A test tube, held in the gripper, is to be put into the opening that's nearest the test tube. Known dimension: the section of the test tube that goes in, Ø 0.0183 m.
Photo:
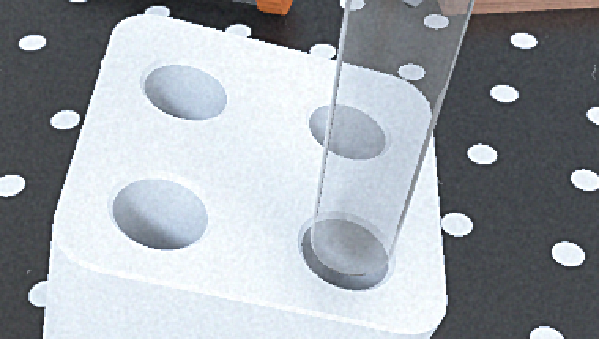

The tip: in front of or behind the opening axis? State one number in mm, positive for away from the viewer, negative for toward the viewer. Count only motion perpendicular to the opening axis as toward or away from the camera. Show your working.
Tip at (352, 240), opening at (347, 249)
Gap along the axis ≈ 7.2 mm
Pushed straight in, it lands at (342, 261)
Its miss has a component of 12.7 px toward the viewer
Scale that way ≈ 3.28 px/mm
Offset = 12.7 / 3.28 = 3.9 mm
So: -3.9
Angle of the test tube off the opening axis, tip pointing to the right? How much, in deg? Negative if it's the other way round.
+6
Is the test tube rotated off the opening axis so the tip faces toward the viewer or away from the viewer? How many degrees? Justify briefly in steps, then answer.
Tip at (352, 240)
50 mm back along its center line: (390, 82)
If it were straight, that would be at (442, 51)
The difference has a component of 40.3 px toward the viewer
At about 3.37 px/mm, that's 40.3 / 3.37 = 12.0 mm
Its rear end leans asin(12.0 / 50) = 14° that way, so its tip points away from the viewer
So: Away, 14°
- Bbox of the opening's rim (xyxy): [303, 215, 390, 286]
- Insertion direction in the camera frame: [-0.28, 0.63, 0.73]
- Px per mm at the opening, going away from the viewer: 3.2
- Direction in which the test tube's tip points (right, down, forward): [-0.09, 0.50, 0.86]
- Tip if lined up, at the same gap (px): (357, 228)
